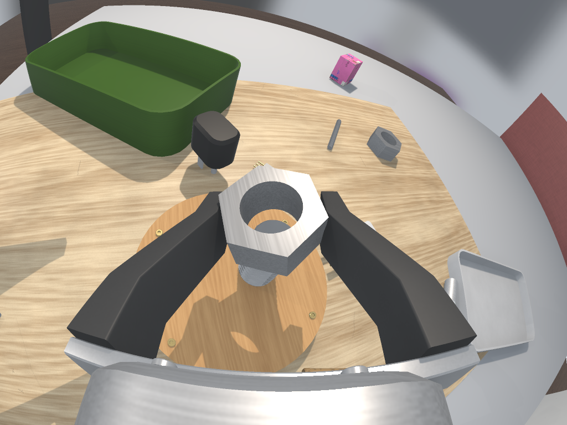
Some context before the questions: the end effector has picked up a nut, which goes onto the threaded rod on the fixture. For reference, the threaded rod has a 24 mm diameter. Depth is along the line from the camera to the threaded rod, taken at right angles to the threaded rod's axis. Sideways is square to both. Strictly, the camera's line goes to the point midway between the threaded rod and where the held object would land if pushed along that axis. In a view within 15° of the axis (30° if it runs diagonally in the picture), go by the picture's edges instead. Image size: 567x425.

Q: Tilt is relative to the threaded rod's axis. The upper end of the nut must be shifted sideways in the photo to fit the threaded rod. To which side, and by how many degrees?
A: Right, 17°
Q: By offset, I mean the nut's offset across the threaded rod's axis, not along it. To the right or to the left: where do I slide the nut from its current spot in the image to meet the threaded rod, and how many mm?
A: To the right, 3.6 mm
